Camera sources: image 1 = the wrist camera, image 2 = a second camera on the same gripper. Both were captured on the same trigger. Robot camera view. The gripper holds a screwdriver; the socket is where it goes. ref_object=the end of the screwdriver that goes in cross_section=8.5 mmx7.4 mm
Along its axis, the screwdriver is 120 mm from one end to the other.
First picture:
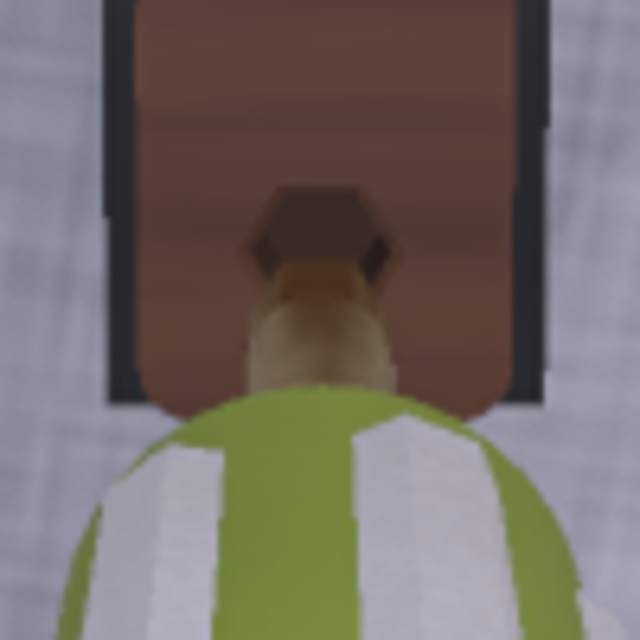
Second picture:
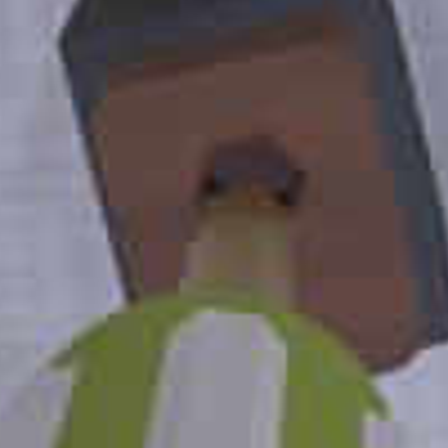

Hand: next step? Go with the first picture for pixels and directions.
It's lined up and straight, so guide it straight in.
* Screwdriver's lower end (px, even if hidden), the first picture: (318, 315)
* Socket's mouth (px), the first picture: (321, 255)
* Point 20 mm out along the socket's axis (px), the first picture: (319, 346)
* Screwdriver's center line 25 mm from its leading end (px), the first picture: (320, 447)
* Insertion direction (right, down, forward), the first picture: [0.00, -0.21, 0.98]
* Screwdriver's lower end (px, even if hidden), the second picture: (245, 229)
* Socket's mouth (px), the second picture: (249, 186)
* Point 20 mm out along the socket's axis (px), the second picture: (241, 256)
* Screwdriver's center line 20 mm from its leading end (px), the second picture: (233, 308)
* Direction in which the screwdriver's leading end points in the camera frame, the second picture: [0.01, -0.16, 0.99]
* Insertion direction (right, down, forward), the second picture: [0.01, -0.16, 0.99]
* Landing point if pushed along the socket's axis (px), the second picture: (250, 185)
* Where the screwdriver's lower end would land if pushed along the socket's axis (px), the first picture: (319, 257)
